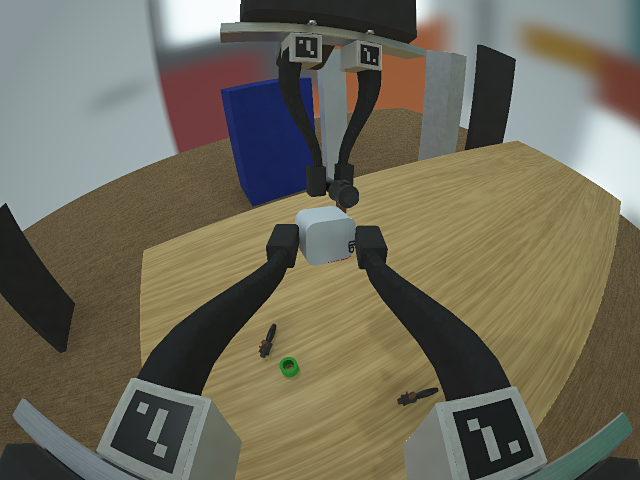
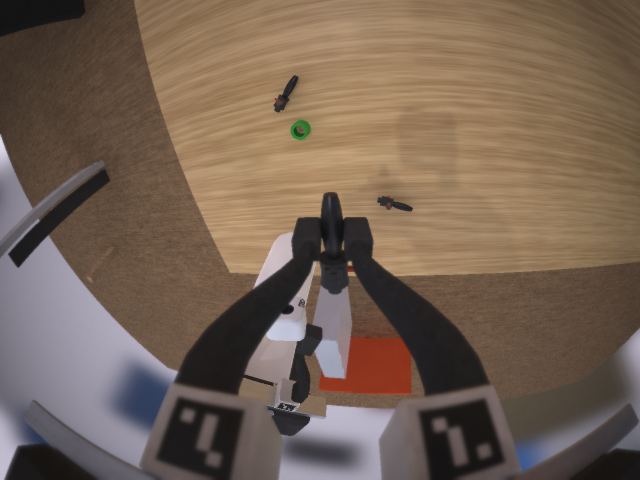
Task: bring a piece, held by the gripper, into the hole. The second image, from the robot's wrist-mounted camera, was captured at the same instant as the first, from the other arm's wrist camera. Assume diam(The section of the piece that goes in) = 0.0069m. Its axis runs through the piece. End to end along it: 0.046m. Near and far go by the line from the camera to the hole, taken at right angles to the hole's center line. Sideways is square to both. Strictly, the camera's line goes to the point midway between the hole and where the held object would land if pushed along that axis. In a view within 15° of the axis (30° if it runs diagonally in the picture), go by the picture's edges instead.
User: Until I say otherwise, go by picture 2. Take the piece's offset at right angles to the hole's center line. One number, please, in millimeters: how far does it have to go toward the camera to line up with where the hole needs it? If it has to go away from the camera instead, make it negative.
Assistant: -6.0 mm
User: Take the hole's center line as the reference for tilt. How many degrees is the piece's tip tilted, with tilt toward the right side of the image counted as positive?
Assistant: 2°
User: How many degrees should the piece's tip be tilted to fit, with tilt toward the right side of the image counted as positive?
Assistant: -2°
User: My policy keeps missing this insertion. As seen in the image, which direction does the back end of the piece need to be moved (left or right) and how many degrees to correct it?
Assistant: Right, 2 degrees
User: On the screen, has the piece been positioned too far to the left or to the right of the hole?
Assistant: It has been positioned too far to the right.
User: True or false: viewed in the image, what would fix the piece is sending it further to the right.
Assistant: False
